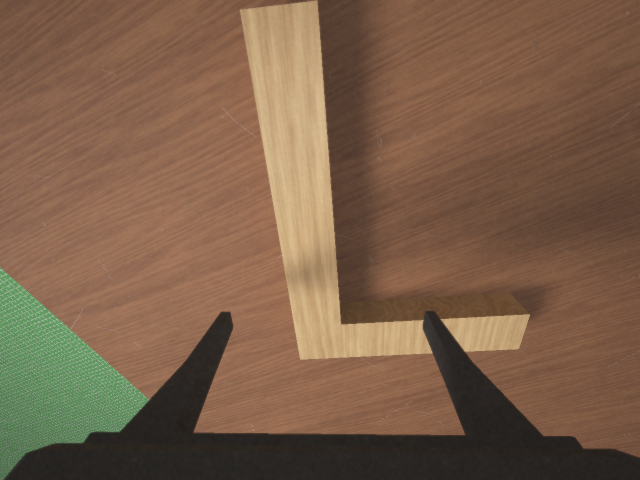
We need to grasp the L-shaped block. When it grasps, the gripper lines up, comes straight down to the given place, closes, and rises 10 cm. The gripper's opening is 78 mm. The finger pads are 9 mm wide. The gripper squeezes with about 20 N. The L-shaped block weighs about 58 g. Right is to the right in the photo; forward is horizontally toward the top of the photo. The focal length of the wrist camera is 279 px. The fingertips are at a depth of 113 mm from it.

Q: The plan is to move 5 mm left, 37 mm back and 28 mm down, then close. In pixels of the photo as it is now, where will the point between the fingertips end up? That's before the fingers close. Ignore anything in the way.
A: (317, 334)

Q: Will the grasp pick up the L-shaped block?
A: No.
